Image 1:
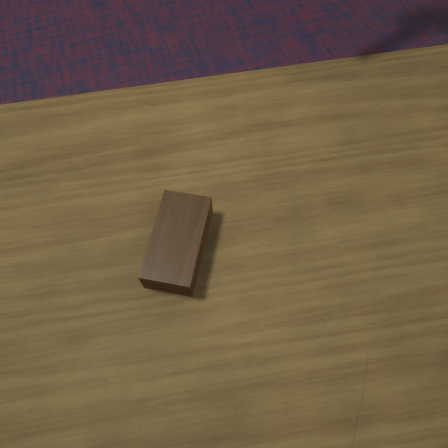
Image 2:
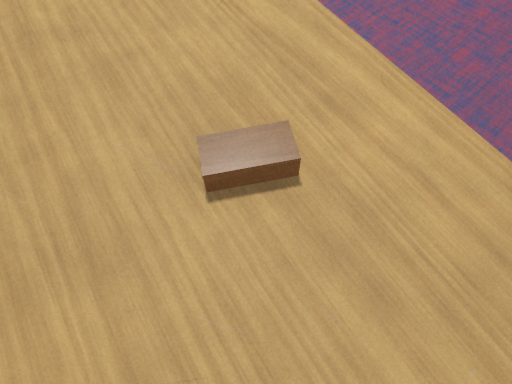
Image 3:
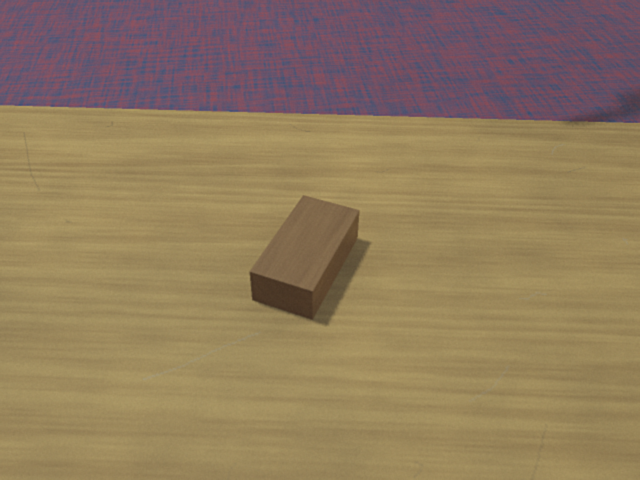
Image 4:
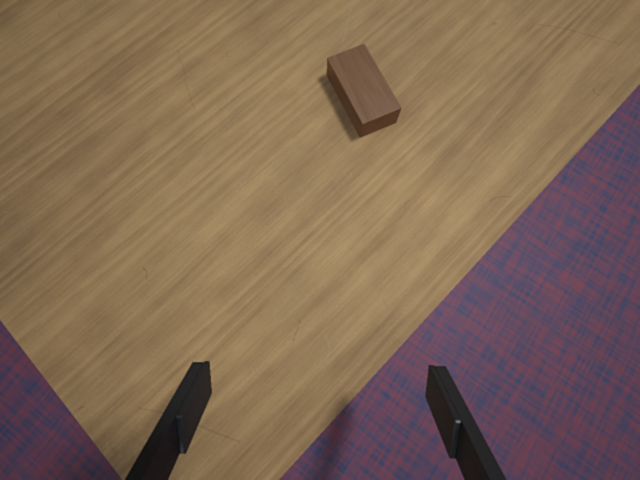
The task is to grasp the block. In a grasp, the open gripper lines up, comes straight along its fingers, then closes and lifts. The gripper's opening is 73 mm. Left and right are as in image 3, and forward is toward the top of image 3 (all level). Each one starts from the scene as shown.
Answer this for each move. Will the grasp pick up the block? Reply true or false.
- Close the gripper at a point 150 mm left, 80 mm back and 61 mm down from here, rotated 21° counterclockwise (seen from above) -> true
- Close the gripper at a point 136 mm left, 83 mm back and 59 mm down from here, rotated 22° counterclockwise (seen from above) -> true
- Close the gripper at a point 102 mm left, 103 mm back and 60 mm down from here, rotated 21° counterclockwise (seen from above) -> false
